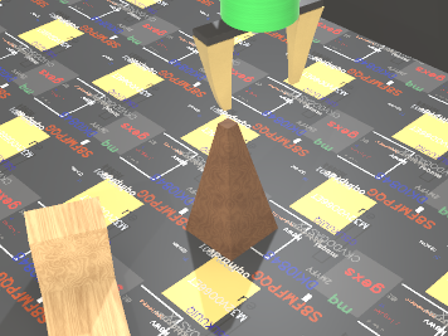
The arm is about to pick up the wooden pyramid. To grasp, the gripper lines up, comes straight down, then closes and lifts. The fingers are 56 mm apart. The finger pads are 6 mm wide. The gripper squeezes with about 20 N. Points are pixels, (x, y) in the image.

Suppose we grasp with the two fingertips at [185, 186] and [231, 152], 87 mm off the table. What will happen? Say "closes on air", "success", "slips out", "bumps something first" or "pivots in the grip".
bumps something first
